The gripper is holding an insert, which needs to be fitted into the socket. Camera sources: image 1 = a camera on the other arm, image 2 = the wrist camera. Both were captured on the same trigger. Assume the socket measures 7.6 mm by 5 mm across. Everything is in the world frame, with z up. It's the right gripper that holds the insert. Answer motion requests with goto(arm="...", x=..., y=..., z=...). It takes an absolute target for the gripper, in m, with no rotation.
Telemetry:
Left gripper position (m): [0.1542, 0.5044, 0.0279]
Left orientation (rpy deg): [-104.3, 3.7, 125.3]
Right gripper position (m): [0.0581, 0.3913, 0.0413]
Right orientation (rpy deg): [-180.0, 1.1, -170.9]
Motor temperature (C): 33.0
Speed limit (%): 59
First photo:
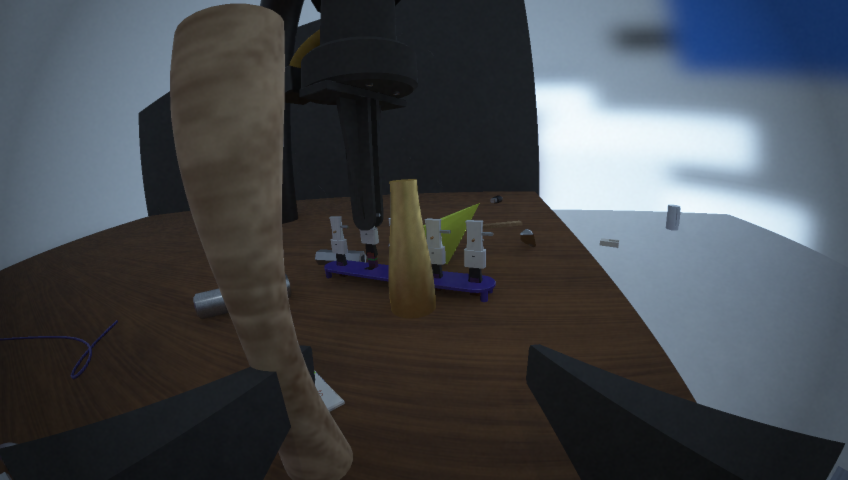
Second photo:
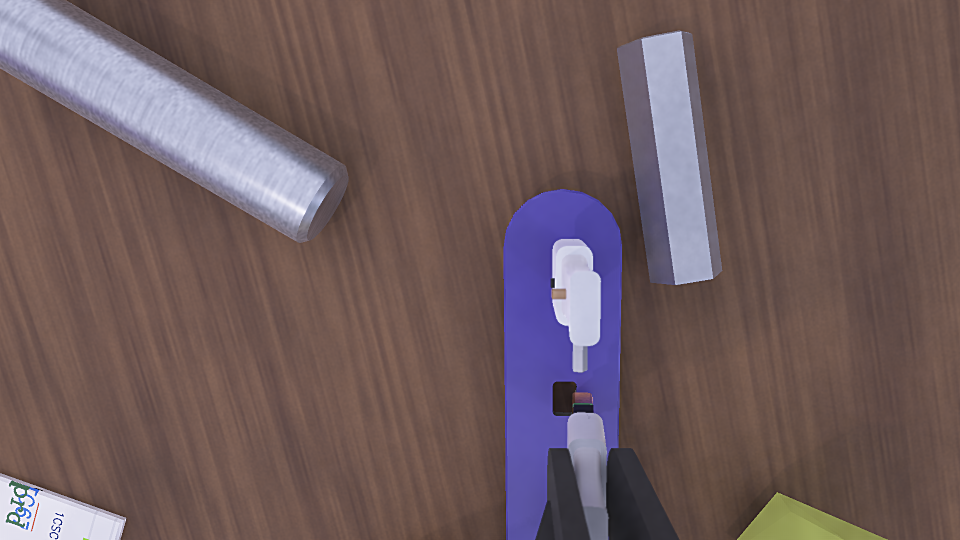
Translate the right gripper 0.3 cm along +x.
goto(arm="right", x=0.0611, y=0.3913, z=0.0413)
